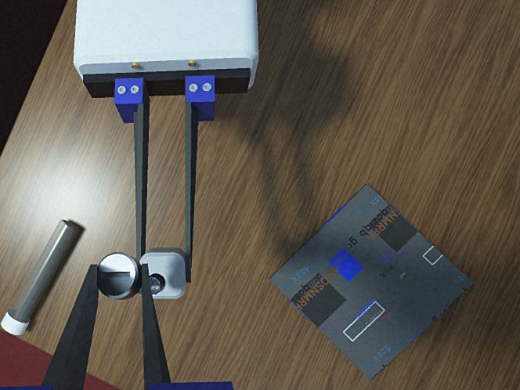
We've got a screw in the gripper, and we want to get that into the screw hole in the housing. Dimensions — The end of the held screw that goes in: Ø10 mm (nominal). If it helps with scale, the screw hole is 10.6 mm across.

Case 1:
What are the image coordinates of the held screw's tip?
(151, 286)
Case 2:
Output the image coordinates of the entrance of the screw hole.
(156, 283)
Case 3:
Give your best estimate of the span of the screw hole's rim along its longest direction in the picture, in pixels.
20 px
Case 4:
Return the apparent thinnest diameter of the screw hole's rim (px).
19 px
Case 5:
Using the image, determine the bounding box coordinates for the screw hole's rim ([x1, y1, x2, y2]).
[146, 273, 165, 292]
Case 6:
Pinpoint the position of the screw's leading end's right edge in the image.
(160, 286)
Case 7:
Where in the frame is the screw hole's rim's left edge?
(146, 282)
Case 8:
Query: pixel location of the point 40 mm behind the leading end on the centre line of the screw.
(121, 276)
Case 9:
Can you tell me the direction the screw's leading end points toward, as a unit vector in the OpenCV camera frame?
[0.32, 0.30, 0.90]
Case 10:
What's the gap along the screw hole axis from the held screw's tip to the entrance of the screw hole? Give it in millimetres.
Hard to tell from nearly end-on: roughly 5 to 32 mm. A look from the side would help.
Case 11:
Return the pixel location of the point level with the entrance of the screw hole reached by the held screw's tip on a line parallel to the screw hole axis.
(155, 279)
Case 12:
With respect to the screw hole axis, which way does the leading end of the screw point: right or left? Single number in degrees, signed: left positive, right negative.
-12
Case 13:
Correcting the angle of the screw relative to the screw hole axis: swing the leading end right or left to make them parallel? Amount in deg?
Left, 12°
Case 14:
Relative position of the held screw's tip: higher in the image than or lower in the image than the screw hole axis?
Higher
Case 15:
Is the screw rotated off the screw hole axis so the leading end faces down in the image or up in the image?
Down
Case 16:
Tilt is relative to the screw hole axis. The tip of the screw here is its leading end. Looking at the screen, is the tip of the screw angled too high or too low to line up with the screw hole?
Too low
